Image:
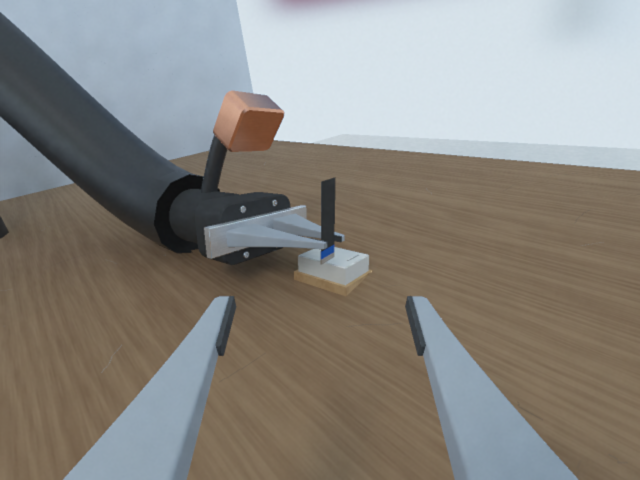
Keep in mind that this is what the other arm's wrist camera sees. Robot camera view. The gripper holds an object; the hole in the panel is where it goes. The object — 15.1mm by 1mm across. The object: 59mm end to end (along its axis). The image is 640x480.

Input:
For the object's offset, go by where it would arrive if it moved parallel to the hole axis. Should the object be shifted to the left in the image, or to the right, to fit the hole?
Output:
It should be shifted to the right.

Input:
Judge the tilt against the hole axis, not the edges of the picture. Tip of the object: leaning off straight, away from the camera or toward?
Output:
Away

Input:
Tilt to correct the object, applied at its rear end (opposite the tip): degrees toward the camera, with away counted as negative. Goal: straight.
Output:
-6°

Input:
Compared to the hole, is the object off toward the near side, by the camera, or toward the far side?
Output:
Toward the near side, 22 mm.
